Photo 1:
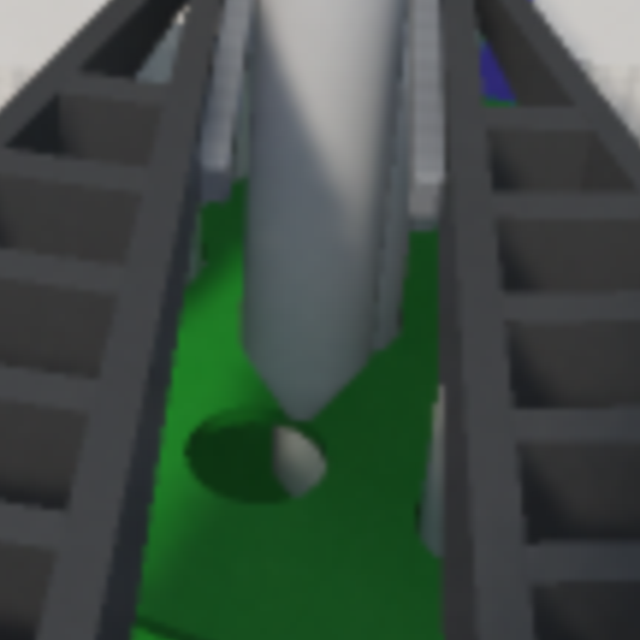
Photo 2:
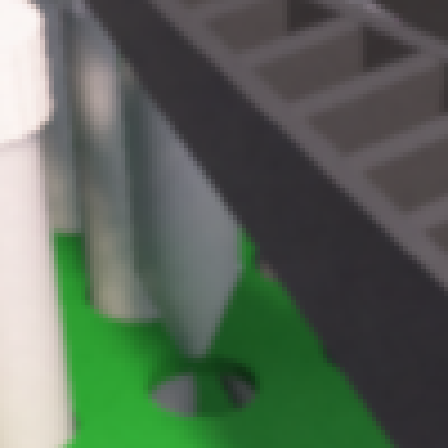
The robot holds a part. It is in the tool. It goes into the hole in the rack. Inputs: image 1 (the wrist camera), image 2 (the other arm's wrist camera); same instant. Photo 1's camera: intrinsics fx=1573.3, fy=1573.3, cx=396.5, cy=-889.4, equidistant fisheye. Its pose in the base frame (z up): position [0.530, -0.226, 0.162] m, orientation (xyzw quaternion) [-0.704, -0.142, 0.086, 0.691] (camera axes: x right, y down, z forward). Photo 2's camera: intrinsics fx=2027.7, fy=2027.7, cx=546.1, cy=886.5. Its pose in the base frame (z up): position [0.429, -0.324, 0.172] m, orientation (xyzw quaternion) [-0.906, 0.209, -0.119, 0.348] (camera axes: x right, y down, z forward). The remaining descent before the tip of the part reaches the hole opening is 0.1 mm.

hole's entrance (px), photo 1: (256, 454)
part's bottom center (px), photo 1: (301, 410)
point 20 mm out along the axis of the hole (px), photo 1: (263, 316)
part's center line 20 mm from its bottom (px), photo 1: (311, 271)
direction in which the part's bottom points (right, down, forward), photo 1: [-0.08, 1.00, 0.03]
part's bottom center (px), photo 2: (193, 350)
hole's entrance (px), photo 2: (202, 385)
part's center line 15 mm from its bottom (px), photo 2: (185, 233)
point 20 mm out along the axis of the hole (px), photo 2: (192, 225)
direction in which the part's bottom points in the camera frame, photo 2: [-0.07, 0.68, 0.73]
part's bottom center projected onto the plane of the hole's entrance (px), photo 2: (193, 351)
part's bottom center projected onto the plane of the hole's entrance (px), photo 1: (301, 411)
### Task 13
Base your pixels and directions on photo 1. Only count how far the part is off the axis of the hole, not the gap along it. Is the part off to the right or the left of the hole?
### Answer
It's off to the right.
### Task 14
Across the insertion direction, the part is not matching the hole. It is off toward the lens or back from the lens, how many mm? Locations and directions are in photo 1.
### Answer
Back from the lens, 6.1 mm.
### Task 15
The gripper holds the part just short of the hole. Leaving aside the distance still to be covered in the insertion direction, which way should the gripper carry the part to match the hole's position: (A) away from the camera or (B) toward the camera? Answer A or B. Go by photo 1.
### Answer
B
